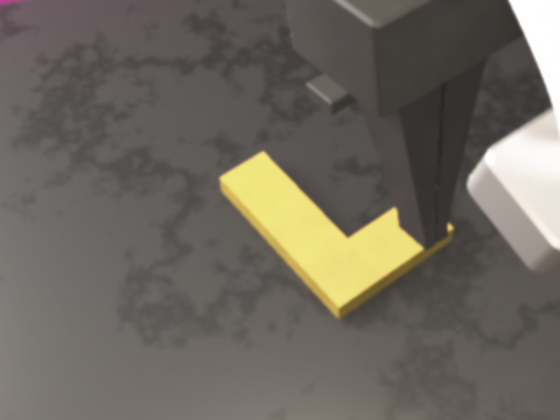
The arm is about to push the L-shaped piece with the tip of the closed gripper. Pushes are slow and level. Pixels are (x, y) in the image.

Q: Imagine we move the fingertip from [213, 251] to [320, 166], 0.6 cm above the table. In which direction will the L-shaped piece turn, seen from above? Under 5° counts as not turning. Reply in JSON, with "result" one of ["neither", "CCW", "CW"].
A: {"result": "CW"}
